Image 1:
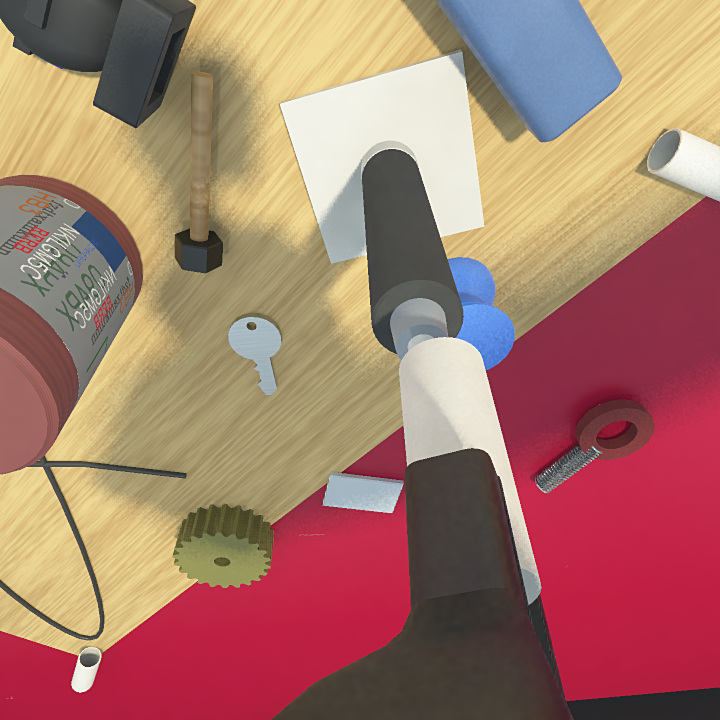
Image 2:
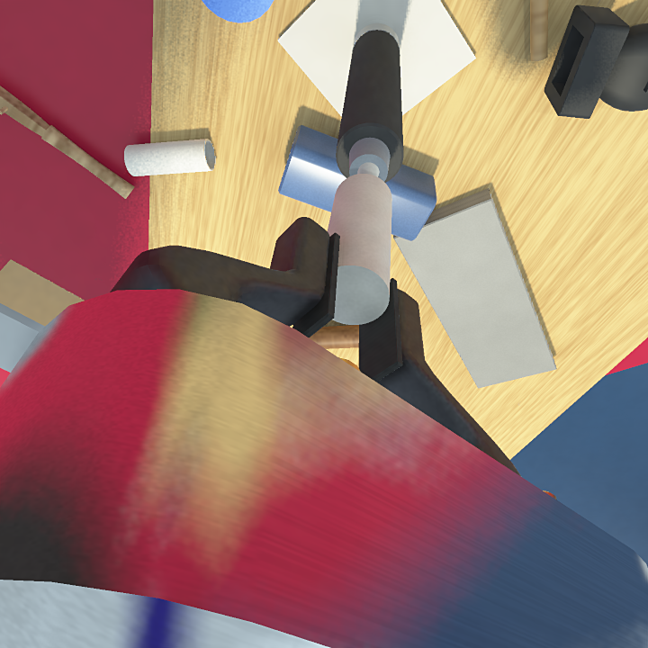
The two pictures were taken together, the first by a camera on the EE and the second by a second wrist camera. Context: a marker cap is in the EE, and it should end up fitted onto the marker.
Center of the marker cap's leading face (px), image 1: (440, 368)
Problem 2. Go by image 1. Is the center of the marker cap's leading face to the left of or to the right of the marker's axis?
Right
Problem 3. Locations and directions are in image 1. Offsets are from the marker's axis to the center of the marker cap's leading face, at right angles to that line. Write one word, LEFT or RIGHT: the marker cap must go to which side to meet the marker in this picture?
LEFT
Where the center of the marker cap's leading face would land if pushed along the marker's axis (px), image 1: (437, 355)
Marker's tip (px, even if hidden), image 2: (367, 183)
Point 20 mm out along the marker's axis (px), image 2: (364, 229)
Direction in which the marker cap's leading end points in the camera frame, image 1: [-0.01, -0.67, 0.75]
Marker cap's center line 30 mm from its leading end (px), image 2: (354, 269)
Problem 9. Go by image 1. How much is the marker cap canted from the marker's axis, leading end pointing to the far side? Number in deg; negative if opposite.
-4
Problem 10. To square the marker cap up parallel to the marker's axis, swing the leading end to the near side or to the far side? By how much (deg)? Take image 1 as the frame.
Far side, 4 degrees
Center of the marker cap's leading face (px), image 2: (363, 200)
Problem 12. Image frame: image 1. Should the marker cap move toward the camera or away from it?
away
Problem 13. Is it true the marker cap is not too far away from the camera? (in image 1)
Yes
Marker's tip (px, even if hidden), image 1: (425, 364)
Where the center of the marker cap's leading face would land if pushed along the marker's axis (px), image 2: (363, 192)
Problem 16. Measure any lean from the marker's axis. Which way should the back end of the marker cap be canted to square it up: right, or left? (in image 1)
It should be canted right.
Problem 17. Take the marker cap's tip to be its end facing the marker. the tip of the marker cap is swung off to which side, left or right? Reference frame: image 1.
right
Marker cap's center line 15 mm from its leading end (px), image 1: (452, 436)
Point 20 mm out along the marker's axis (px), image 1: (441, 446)
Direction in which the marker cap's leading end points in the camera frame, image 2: [0.12, -0.65, 0.75]
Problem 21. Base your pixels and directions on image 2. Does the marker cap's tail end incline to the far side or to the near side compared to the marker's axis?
Near side
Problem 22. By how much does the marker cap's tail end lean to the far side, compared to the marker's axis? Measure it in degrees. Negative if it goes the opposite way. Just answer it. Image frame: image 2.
-4
